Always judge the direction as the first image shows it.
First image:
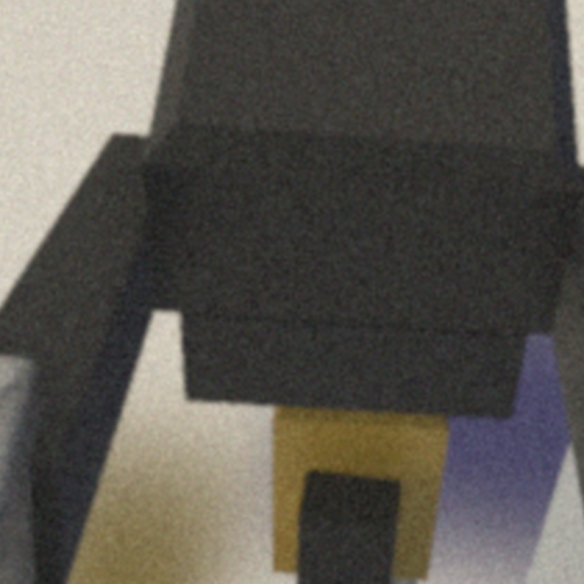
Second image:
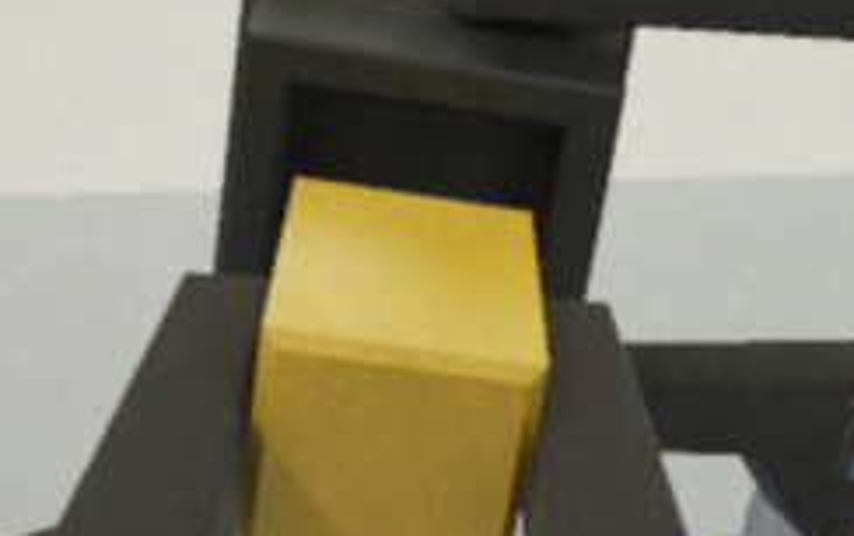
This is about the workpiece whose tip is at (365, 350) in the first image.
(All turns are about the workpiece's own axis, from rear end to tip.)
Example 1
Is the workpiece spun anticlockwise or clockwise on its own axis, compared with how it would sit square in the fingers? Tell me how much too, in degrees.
4 degrees anticlockwise
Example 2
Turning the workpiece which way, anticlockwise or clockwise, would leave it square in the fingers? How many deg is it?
4 degrees clockwise
